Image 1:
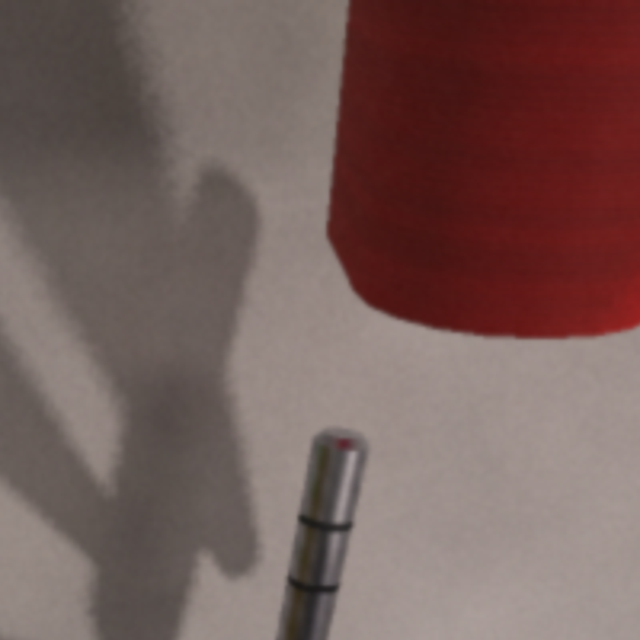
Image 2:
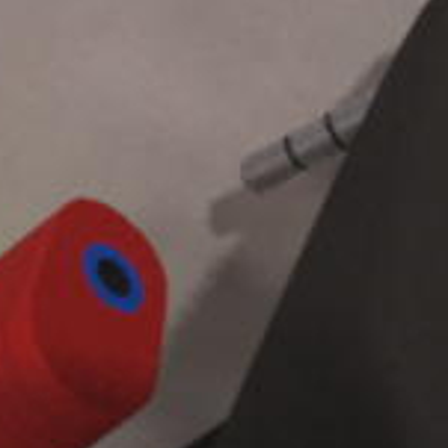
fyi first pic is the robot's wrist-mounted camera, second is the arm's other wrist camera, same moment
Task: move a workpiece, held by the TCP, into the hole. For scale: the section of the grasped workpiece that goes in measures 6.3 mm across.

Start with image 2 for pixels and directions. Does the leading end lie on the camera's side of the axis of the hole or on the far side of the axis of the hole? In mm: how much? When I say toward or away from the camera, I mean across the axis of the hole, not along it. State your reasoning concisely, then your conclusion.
Image 2: leading end at [248, 178], hole at [113, 277]
Image 1: leading end at [343, 433], hole at [456, 247]
Let g be the gap along the axis, d the offset away from image 2's camera, and s the offset downward in image 2
s ≈ 0.4 mm
In image 2 it looks 24.2 mm out along the axis: 0.85 g + 0.52 d = 24.2
In image 1 it looks 18.3 mm out along the axis: 0.98 g - 0.17 d + 0.14 s = 18.3
Solving: g = 20.8 mm, d = 12.5 mm
Final answer: far side, 12.5 mm
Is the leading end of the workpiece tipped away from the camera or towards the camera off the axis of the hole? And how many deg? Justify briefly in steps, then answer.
Leading end at [248, 178]
20 mm back along its center line: [355, 121]
If it were straight, that would be at [346, 102]
The difference has a component of 2.4 px towards the camera
At about 1.56 px/mm, that's 2.4 / 1.56 = 1.5 mm
Its back end leans asin(1.5 / 20) = 4° that way, so its leading end points away from the camera
Final answer: away, 4°
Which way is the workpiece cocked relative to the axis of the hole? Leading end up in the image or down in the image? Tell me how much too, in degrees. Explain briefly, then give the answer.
Leading end at [248, 178]
20 mm back along its center line: [355, 121]
If it were straight, that would be at [346, 102]
The difference has a component of 19.8 px down in the image
At about 6.49 px/mm, that's 19.8 / 6.49 = 3.1 mm
Its back end leans asin(3.1 / 20) = 9° that way, so its leading end points up in the image
Final answer: up, 9°
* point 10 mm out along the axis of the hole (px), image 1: [434, 367]
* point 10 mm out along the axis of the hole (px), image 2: [164, 238]
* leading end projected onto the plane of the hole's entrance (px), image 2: [150, 252]
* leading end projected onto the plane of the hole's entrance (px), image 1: [369, 216]
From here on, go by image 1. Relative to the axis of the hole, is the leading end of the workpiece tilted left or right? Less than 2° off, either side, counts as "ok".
right
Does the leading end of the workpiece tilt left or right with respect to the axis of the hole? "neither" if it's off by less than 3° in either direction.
right
